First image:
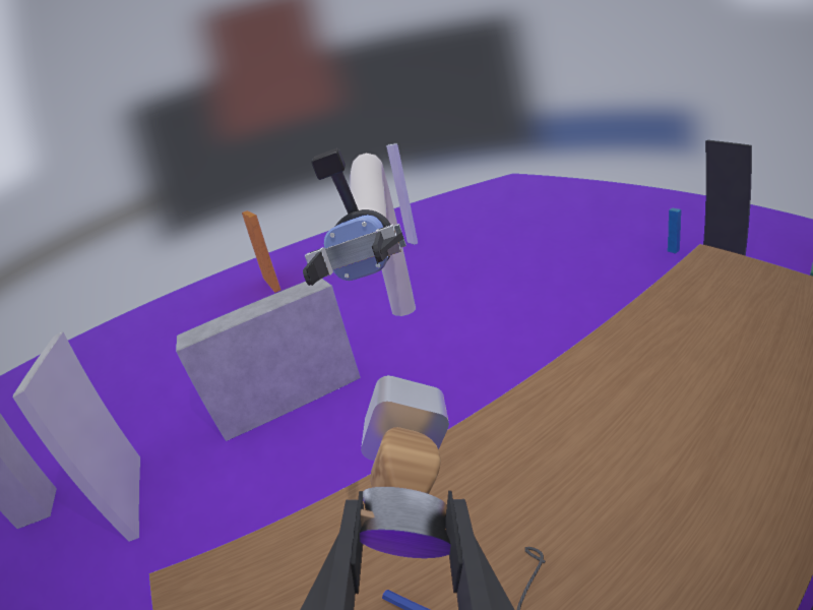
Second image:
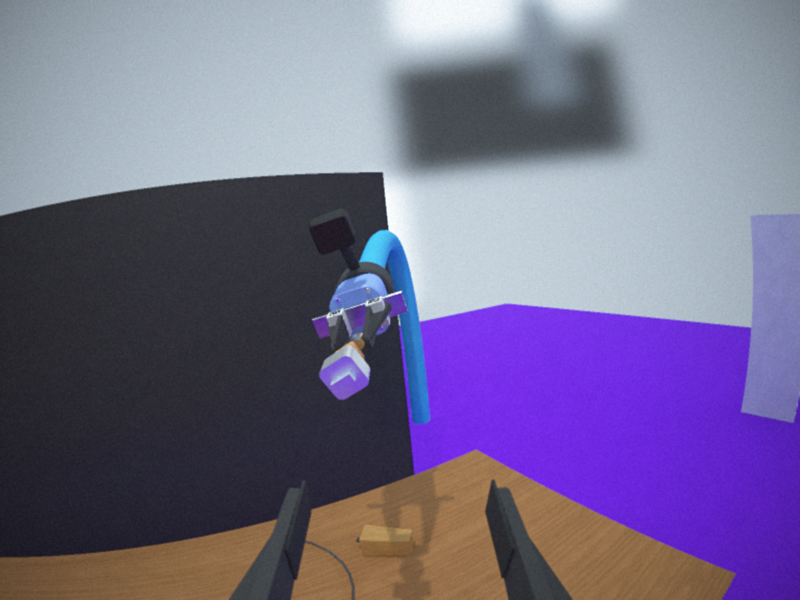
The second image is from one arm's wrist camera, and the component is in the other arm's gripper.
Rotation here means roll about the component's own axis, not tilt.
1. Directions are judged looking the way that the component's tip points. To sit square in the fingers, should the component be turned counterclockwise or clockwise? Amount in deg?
Counterclockwise, 17 degrees
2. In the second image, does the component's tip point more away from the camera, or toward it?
Toward
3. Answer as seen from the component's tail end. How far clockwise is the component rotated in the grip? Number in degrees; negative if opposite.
+17
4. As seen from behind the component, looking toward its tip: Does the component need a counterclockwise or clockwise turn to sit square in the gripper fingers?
Counterclockwise
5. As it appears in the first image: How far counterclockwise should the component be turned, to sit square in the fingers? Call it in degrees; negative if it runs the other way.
+17
